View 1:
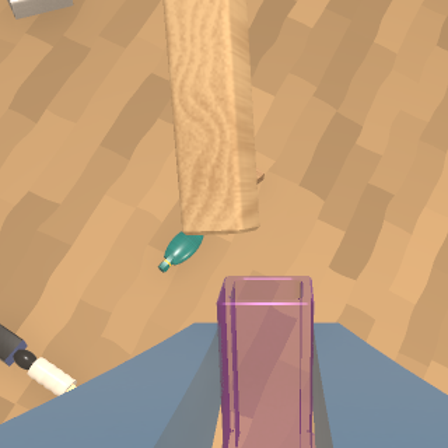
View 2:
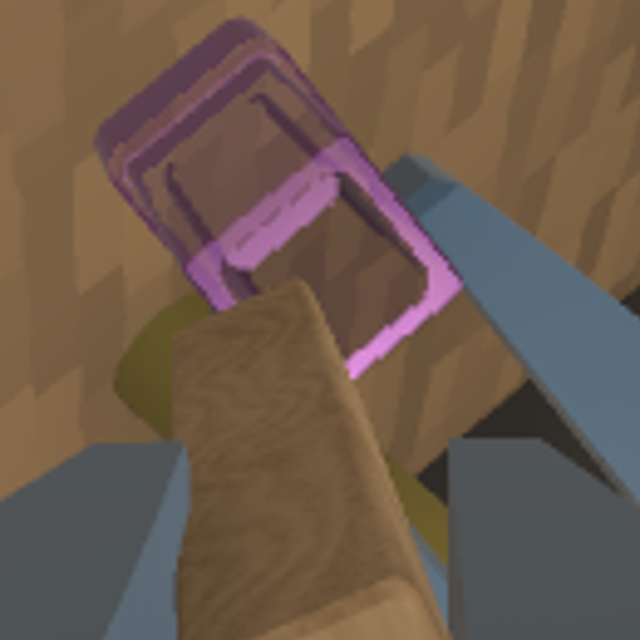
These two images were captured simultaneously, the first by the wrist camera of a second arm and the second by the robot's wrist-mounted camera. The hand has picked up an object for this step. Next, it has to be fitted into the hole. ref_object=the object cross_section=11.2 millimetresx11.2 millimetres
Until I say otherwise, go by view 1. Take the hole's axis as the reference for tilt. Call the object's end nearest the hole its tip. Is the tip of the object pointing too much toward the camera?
Yes
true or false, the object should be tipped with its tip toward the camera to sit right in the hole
false
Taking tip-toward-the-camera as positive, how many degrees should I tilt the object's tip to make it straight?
-9.6 degrees
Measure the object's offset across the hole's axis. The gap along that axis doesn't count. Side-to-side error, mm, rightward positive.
-8 mm
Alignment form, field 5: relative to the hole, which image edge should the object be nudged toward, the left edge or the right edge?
Right edge
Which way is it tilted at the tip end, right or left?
right
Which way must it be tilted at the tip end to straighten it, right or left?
left
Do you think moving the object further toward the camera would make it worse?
No
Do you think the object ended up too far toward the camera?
No
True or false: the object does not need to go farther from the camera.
True
